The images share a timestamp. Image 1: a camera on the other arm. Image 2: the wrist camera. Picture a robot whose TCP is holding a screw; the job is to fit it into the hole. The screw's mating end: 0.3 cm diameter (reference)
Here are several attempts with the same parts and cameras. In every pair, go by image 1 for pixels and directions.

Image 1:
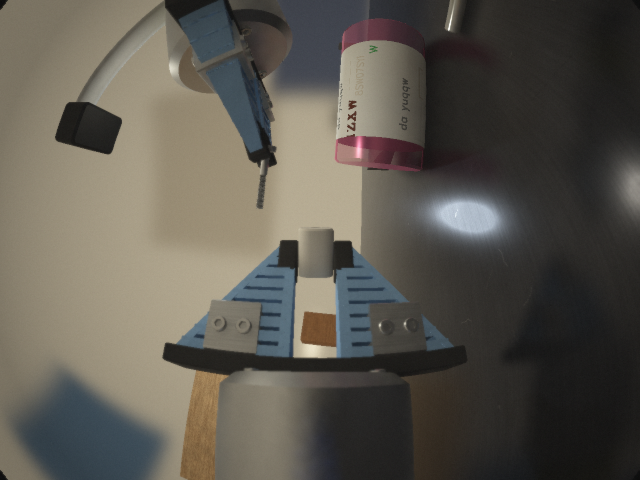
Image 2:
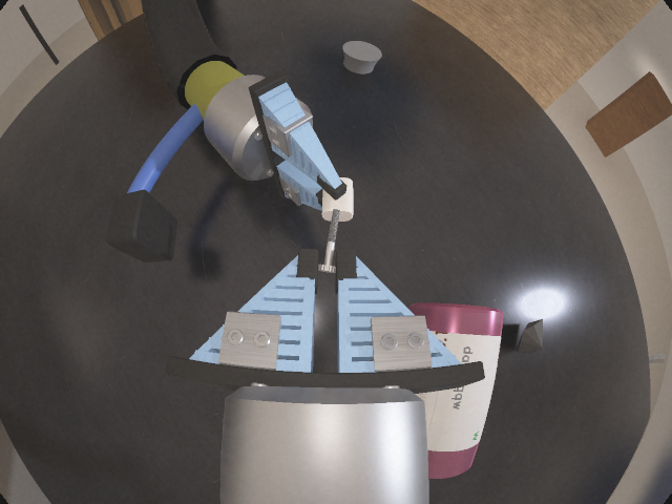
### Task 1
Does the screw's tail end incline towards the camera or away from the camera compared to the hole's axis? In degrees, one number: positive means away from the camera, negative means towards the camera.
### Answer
-9
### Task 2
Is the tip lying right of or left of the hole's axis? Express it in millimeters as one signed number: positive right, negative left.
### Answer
-22.3

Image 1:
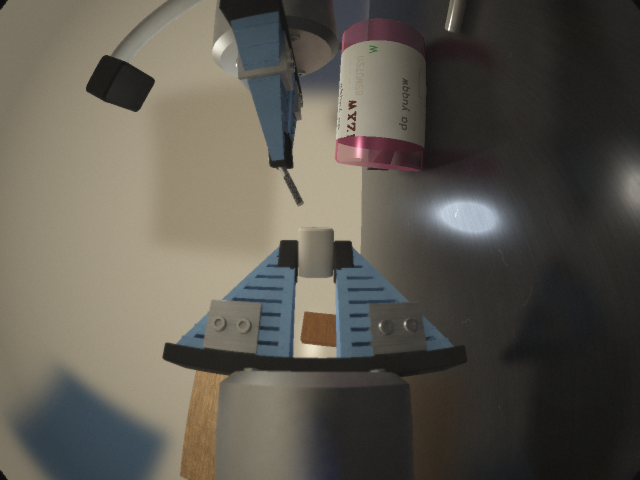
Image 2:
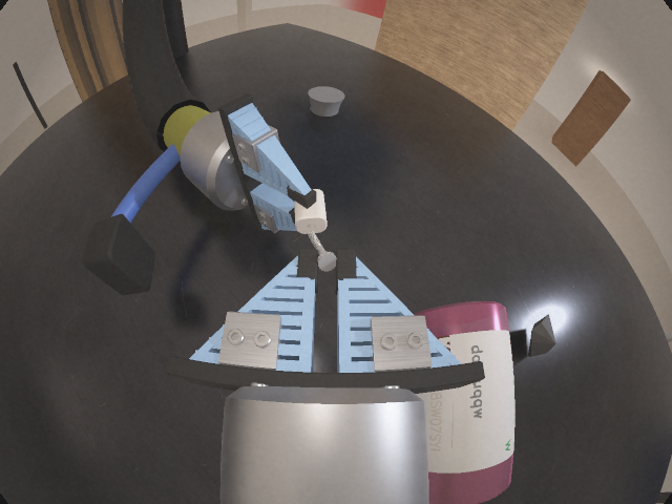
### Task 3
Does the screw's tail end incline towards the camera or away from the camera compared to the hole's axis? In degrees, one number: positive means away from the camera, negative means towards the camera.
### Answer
+15
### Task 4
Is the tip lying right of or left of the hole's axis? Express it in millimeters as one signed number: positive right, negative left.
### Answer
-6.3
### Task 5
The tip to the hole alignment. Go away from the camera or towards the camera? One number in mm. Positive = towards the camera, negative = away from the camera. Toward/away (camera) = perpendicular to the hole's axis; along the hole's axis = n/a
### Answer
-0.1

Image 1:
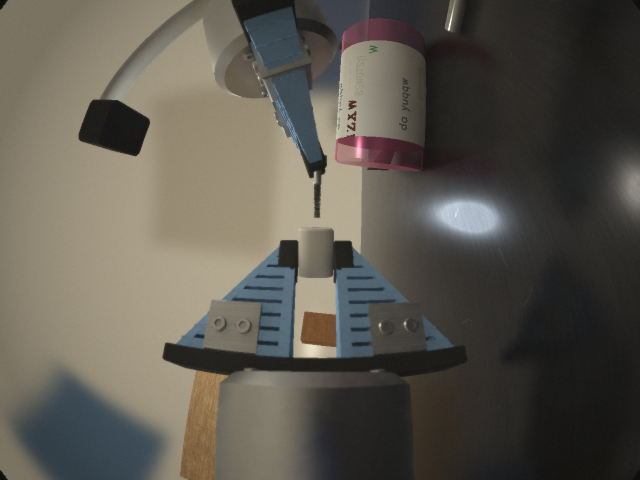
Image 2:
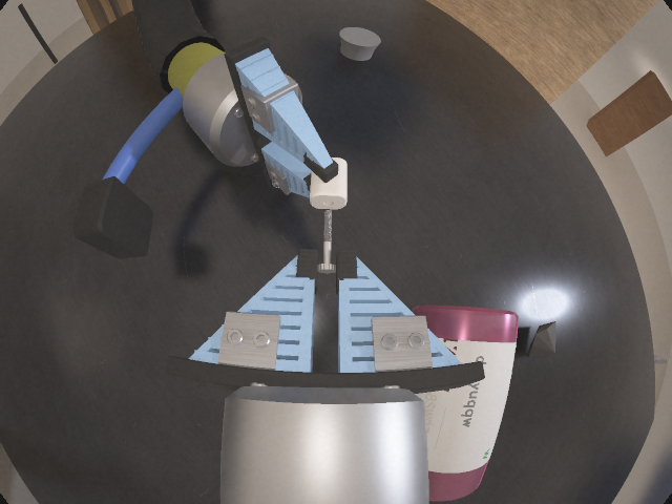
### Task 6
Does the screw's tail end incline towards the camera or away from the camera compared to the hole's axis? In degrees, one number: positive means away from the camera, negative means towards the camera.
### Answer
0
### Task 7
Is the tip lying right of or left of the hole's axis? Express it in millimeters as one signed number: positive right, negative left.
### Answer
0.0
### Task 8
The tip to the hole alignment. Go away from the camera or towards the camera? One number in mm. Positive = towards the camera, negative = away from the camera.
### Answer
0.0

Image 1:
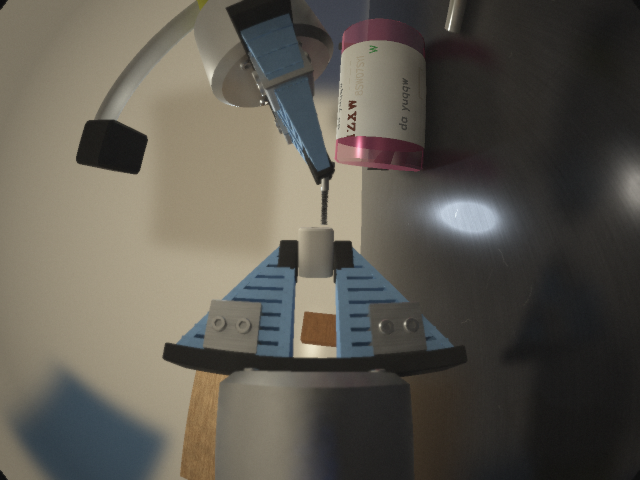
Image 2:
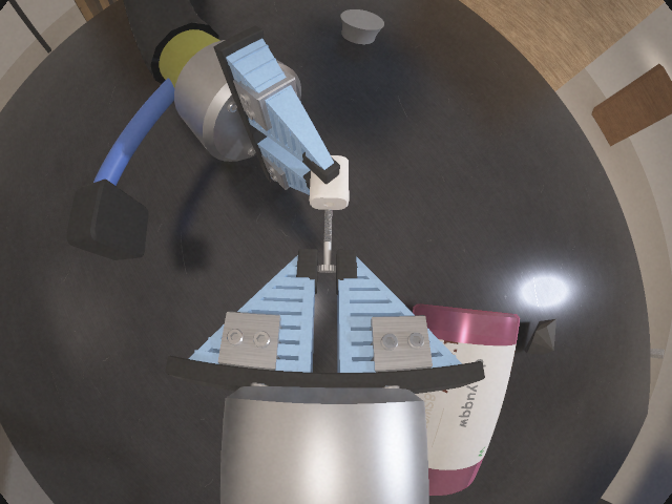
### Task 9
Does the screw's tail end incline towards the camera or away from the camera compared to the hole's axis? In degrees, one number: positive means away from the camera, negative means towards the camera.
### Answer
0
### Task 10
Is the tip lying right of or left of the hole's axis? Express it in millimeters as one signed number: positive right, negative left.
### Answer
+2.7
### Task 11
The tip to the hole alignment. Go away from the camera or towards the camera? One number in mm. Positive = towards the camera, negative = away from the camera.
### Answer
-0.1
